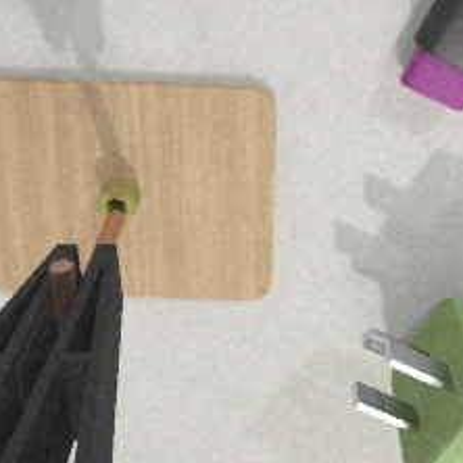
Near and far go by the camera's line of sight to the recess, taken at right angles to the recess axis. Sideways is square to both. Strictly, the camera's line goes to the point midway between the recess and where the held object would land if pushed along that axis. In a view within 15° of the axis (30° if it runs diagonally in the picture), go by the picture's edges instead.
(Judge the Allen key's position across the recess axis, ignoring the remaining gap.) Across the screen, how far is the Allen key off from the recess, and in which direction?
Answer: 0.9 mm to the right
